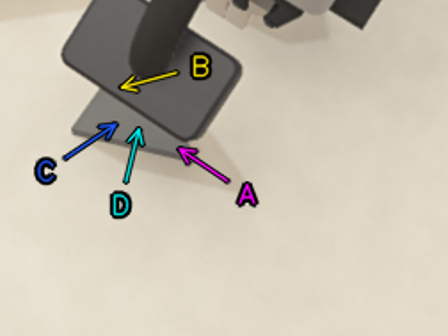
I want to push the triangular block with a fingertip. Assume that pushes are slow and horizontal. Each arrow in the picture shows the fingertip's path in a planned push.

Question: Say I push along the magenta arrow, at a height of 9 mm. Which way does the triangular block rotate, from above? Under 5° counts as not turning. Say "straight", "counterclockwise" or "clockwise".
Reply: straight
